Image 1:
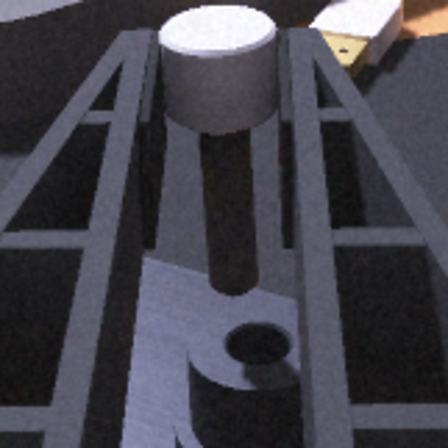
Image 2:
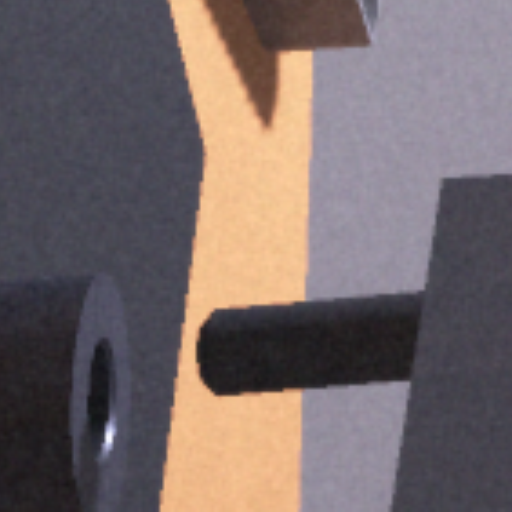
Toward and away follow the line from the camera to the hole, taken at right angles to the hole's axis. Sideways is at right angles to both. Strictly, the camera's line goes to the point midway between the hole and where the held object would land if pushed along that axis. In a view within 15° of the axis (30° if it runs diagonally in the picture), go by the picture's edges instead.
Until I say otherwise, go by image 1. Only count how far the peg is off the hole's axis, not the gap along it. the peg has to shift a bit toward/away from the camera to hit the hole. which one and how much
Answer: toward, 0.9 mm

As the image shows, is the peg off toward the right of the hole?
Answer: No
